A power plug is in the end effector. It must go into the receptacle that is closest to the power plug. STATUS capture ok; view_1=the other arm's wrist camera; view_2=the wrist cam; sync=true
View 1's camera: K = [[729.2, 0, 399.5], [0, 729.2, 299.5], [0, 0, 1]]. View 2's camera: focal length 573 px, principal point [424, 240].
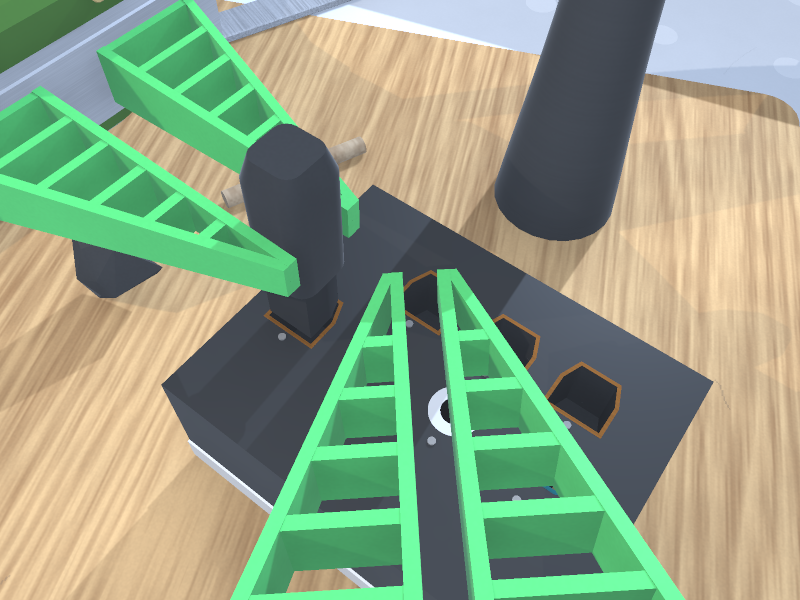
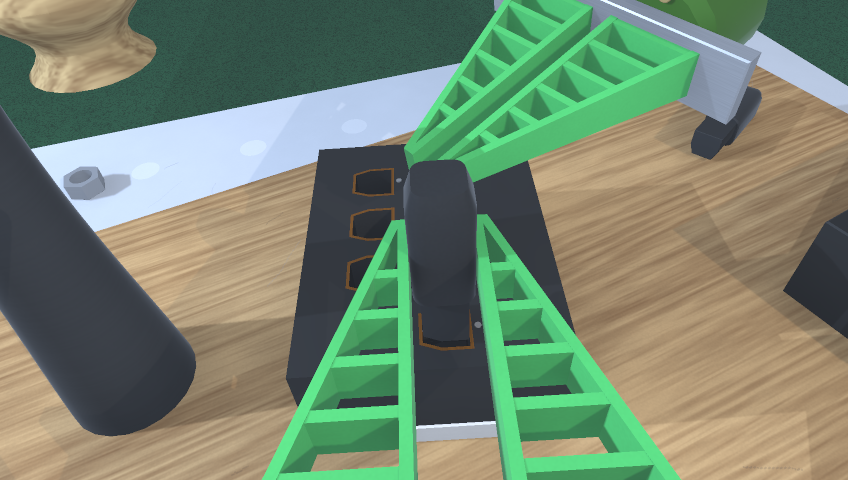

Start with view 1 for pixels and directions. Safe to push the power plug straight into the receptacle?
Yes. It's lined up and straight, so guide it straight in.
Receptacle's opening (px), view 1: [307, 311]
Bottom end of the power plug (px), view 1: [307, 307]
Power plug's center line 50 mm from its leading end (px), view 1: [288, 166]
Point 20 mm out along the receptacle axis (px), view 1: [300, 264]
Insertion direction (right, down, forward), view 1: [-0.03, 0.56, 0.83]
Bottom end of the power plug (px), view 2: [444, 322]
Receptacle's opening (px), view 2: [445, 327]
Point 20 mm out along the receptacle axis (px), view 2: [443, 283]
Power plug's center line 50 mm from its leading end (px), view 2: [439, 191]
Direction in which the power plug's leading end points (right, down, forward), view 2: [0.05, 0.70, 0.71]
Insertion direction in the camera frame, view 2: [0.05, 0.70, 0.71]
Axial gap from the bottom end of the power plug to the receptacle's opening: 2.1 mm
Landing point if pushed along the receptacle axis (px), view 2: [445, 326]
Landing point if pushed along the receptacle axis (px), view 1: [308, 312]
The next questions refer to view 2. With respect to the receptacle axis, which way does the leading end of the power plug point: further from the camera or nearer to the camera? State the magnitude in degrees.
0 degrees
